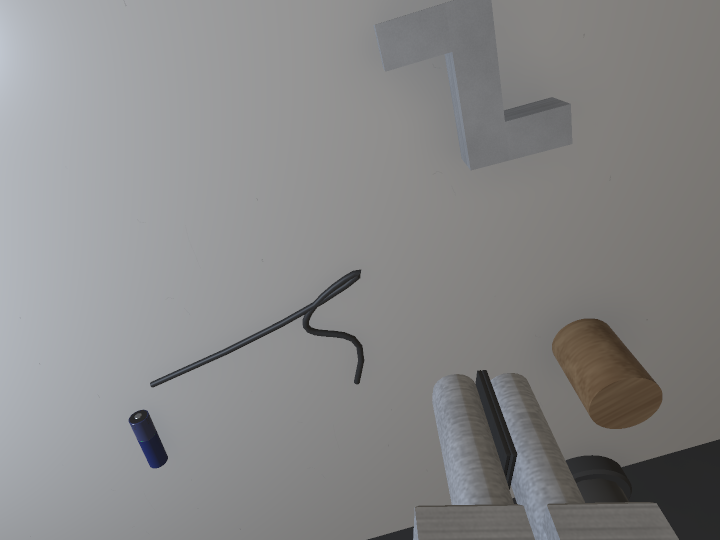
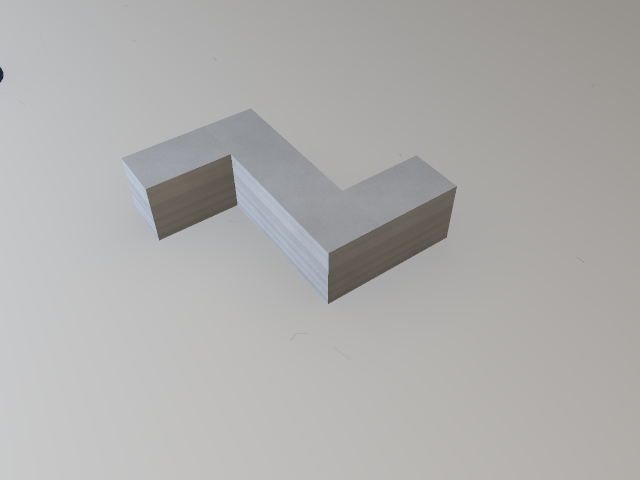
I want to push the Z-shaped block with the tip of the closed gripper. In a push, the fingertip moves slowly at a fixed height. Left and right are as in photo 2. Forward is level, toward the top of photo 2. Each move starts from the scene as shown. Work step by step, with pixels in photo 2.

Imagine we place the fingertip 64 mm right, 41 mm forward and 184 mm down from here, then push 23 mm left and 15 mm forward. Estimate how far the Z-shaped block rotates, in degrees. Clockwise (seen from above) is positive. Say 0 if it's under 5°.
Center of mass: (286, 198)
Path: (434, 250) to (371, 223)
The line of the push goes through the center of mass.
That leaves almost no lever to turn it.
Answer: 0

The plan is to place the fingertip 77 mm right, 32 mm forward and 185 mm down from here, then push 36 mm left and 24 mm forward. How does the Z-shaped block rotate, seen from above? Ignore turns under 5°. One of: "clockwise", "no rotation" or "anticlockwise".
Center of mass: (286, 198)
Path: (469, 268) to (370, 224)
The line of the push goes through the center of mass.
That leaves almost no lever to turn it.
Answer: no rotation
